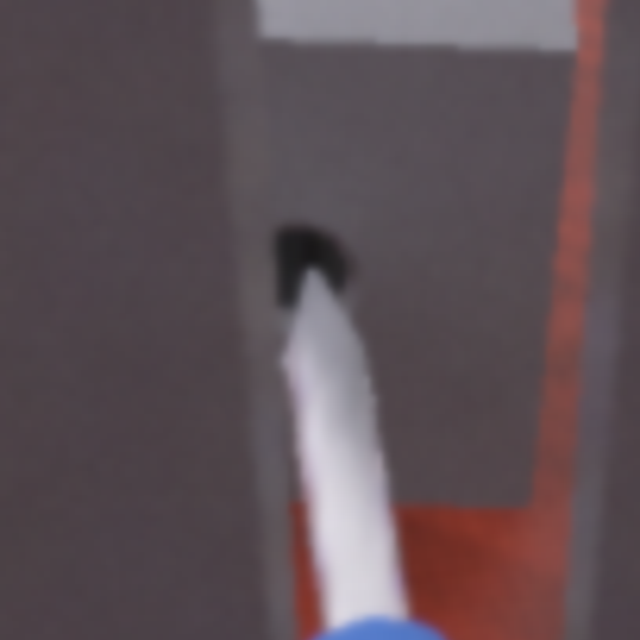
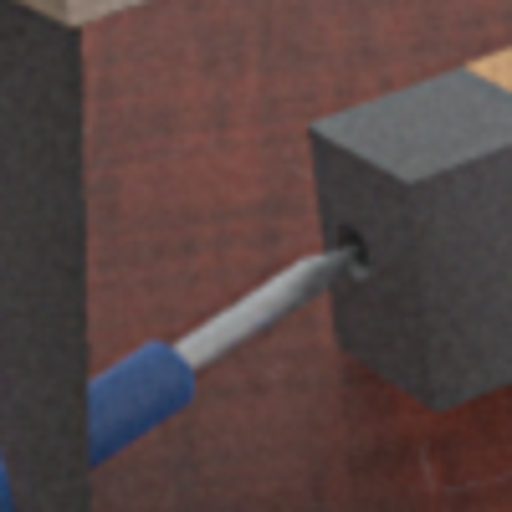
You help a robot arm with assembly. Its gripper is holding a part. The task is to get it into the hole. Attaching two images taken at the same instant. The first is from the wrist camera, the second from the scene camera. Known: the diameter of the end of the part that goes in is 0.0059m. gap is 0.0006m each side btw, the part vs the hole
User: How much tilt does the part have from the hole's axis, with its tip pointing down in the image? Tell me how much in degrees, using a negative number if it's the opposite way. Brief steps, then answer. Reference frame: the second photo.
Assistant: Tip at [354, 248]
50 mm back along its center line: [111, 412]
If it were straight, that would be at [77, 357]
The difference has a component of 63.3 px down in the image
At about 6.7 px/mm, that's 63.3 / 6.7 = 9.4 mm
Its rear end leans asin(9.4 / 50) = 11° that way, so its tip points up in the image
Answer: -11
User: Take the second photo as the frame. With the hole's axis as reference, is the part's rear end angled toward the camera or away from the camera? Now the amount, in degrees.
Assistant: 3° toward
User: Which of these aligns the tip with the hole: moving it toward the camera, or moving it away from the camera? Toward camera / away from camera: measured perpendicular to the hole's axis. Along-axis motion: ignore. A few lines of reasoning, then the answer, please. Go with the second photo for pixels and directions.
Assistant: The second photo: tip at [354, 248], hole at [353, 250]
The first photo: tip at [312, 273], hole at [300, 280]
Let g be the gap along the axis, d the offset away from the second photo's camera, and s the offset downward in the second photo
s ≈ -0.2 mm
In the second photo it looks -0.3 mm out along the axis: 0.9 g + 0.44 d = -0.3
In the first photo it looks 0.9 mm across the axis (right is positive): -0.83 d + 0.56 s = 0.9
Solving: g = 0.3 mm, d = -1.2 mm
Answer: away
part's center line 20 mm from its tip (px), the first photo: [342, 469]
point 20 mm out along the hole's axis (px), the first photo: [289, 446]
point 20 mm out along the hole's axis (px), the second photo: [245, 292]
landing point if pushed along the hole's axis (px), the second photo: [356, 248]
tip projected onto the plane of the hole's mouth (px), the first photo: [313, 271]
